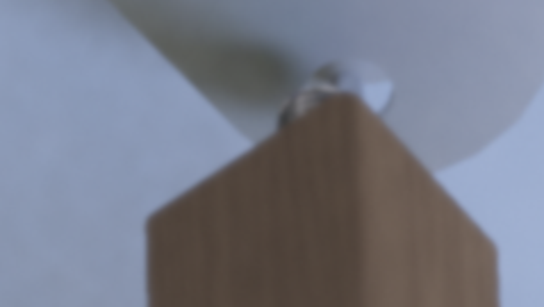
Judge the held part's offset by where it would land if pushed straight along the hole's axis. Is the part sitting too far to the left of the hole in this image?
Yes
